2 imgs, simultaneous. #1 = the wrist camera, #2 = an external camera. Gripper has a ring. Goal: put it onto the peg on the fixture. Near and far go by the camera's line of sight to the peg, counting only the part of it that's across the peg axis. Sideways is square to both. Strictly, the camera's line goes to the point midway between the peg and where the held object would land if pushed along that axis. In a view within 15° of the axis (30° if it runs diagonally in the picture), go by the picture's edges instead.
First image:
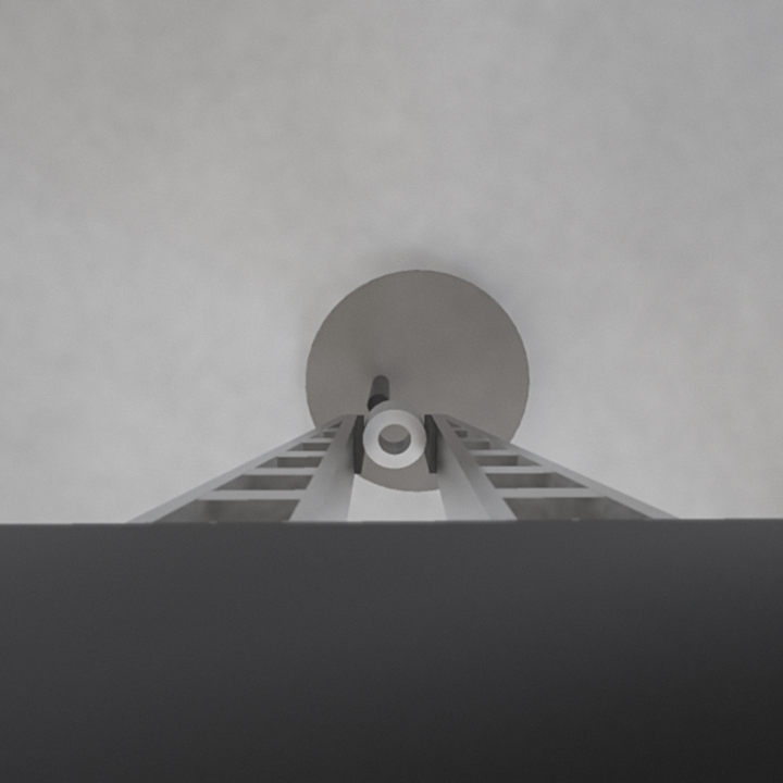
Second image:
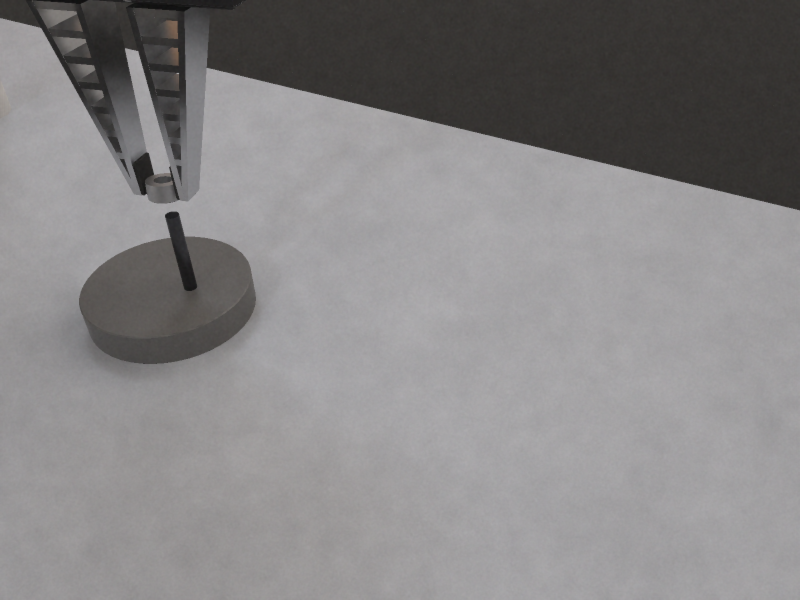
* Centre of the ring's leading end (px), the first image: [394, 427]
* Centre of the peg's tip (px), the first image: [378, 405]
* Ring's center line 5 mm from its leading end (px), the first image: [394, 433]
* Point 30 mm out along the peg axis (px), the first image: [376, 426]
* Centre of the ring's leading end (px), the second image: [166, 196]
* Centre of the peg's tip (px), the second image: [172, 214]
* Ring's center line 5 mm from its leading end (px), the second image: [164, 188]
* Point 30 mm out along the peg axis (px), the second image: [159, 165]
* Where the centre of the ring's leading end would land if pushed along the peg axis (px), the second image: [169, 208]
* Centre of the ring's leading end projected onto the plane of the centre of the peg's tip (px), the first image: [393, 422]
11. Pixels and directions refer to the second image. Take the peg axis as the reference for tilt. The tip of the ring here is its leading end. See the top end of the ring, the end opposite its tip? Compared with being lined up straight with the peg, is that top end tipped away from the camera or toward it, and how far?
Away from the camera, 6 degrees.
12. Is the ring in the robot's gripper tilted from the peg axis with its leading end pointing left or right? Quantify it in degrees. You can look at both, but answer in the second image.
4° left
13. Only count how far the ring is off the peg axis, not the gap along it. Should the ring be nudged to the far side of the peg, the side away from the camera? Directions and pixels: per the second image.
No
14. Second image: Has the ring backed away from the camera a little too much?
Yes
